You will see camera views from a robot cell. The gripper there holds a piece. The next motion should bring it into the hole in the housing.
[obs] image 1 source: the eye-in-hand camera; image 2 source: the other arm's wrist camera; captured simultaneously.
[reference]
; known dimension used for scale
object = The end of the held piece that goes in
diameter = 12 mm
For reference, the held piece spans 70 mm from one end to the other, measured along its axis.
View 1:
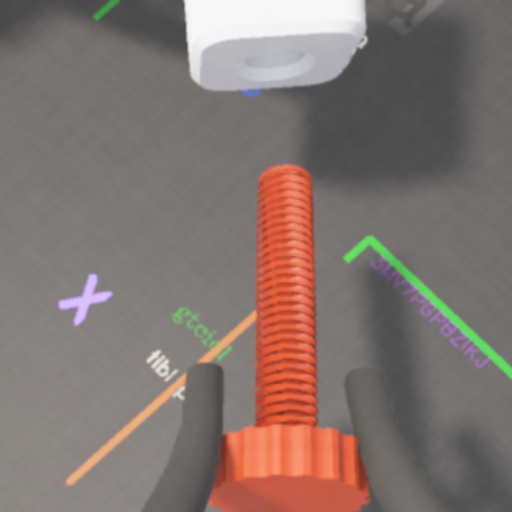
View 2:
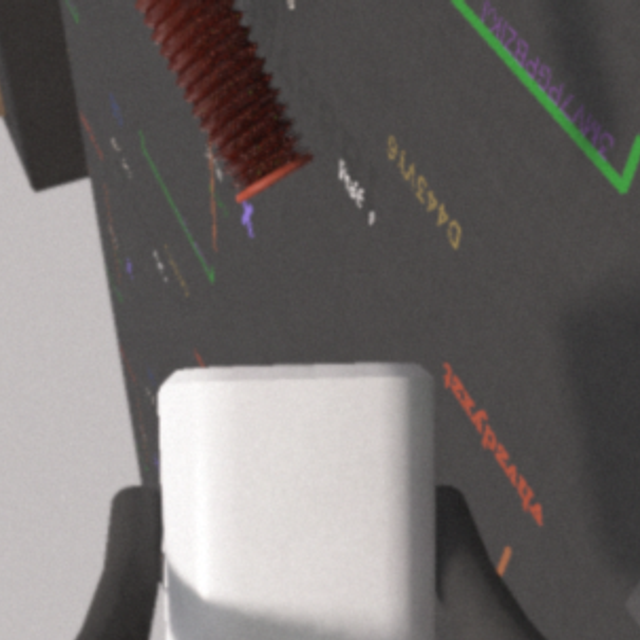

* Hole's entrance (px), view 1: (274, 66)
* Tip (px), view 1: (285, 182)
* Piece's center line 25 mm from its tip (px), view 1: (285, 281)
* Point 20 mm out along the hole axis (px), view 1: (281, 160)
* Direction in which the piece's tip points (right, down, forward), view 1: [0.04, -0.91, 0.41]
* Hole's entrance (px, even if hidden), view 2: (299, 373)
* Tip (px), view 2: (276, 182)
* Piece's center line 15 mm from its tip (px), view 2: (222, 74)
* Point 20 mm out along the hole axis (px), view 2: (296, 221)
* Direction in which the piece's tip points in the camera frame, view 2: [0.49, 0.85, 0.22]
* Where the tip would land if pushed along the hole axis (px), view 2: (280, 374)
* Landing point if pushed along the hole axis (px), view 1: (276, 62)

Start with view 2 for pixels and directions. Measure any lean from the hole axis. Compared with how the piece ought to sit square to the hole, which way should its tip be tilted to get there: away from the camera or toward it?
Toward it

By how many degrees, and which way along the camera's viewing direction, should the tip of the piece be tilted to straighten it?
12° toward the camera

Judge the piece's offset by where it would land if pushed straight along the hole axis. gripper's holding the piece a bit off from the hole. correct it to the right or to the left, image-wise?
to the right

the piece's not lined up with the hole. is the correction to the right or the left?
to the right

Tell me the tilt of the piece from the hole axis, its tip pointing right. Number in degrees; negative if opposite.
26

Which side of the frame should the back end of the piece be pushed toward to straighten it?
Right

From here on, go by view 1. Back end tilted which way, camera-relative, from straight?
Toward the camera.

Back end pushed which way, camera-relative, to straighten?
Away from the camera.
